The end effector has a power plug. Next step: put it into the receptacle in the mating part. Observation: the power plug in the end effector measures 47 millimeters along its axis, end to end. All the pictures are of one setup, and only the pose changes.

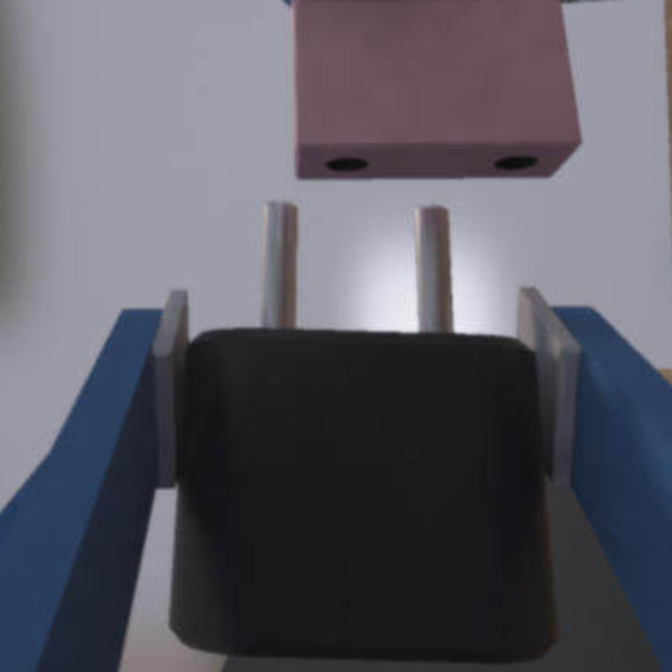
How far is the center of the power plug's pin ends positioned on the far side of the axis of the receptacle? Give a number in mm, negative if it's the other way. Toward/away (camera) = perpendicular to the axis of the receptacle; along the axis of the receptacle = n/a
12
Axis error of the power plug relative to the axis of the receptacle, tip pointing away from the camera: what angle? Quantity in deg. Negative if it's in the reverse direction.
0
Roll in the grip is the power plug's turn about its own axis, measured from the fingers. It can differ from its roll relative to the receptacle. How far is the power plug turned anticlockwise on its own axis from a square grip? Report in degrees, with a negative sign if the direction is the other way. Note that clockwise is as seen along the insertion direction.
0
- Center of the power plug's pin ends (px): [356, 206]
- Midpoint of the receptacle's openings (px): [431, 164]
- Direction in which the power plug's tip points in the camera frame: [0.03, -0.93, 0.37]

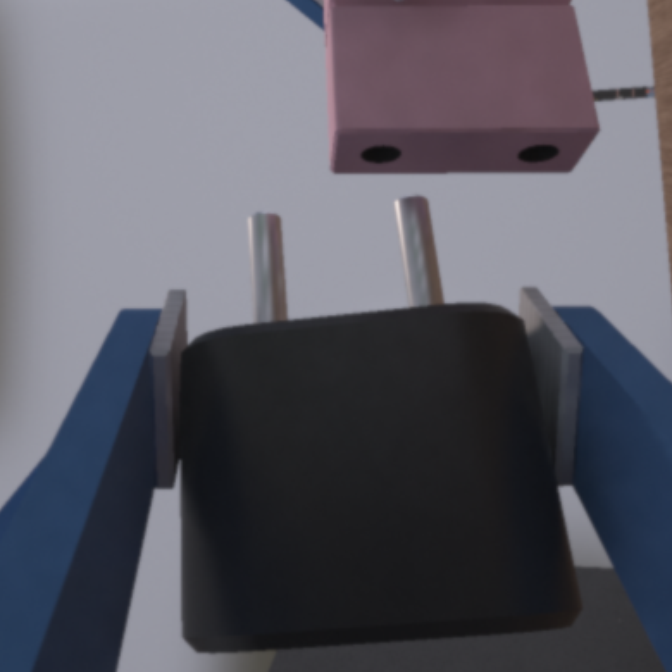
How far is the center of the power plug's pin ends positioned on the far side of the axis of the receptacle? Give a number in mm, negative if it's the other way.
8
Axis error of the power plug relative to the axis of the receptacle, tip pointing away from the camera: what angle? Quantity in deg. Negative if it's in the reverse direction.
-1
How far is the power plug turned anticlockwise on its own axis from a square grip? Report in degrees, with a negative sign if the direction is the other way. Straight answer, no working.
8
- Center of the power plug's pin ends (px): [336, 207]
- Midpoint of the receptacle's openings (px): [459, 154]
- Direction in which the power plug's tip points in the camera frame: [-0.07, -0.87, 0.48]

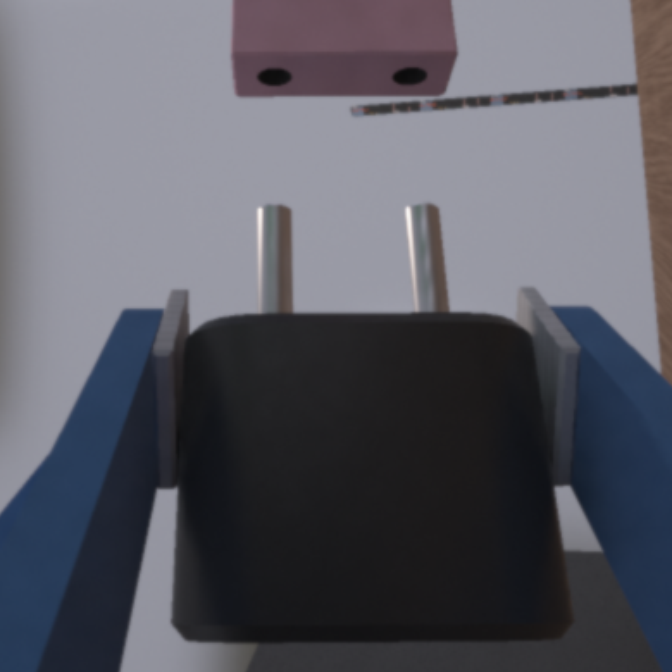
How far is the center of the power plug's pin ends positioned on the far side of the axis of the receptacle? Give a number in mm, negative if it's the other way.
0
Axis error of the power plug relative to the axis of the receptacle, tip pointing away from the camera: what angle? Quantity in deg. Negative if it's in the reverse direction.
0
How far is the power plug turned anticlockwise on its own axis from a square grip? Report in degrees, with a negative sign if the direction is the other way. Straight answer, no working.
0
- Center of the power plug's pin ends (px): [348, 207]
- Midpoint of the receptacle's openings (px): [342, 76]
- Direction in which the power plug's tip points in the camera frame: [-0.01, -0.87, 0.49]

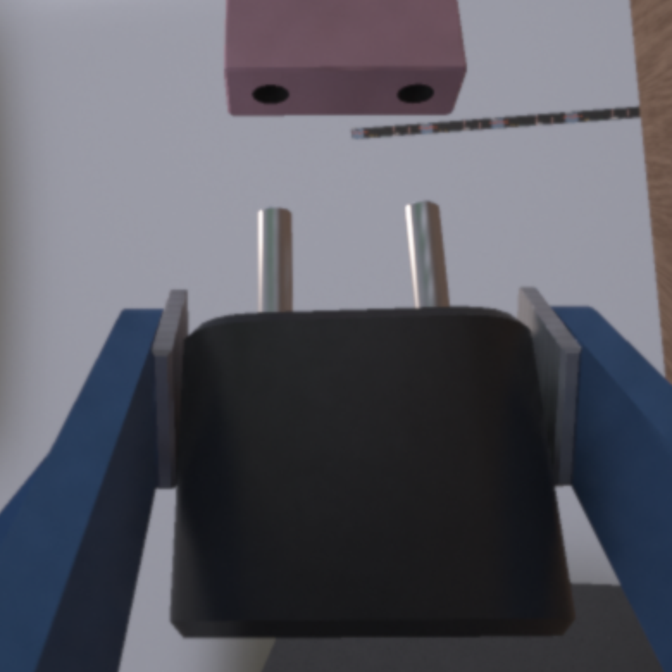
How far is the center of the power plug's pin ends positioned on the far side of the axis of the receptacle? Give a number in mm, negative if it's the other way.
7
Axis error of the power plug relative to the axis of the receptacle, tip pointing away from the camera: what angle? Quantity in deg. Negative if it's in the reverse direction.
0
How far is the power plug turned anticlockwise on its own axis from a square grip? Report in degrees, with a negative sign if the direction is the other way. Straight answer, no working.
5
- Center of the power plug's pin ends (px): [348, 208]
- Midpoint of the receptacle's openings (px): [343, 94]
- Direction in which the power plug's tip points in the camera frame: [-0.01, -0.86, 0.51]
